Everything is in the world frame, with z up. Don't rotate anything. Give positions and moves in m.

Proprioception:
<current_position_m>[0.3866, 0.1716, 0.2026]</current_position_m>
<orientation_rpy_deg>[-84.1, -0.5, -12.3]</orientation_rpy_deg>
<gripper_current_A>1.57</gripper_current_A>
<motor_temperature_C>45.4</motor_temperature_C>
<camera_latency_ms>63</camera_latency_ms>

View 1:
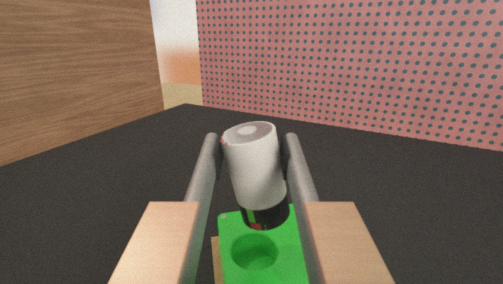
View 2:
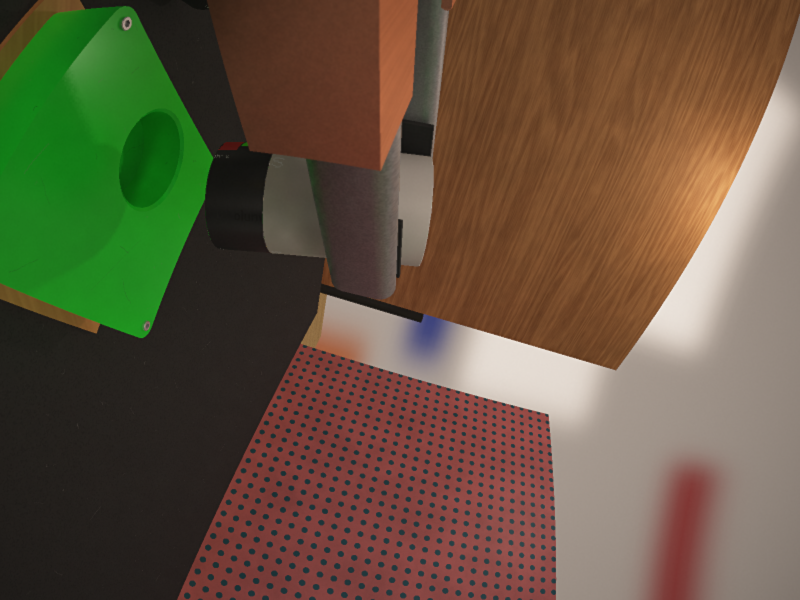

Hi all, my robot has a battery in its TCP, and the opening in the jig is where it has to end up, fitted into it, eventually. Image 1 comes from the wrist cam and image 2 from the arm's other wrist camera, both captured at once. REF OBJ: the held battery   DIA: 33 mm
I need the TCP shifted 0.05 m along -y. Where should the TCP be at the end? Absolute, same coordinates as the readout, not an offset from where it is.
[0.3866, 0.1216, 0.2026]
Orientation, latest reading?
[-84.1, -0.5, -12.3]
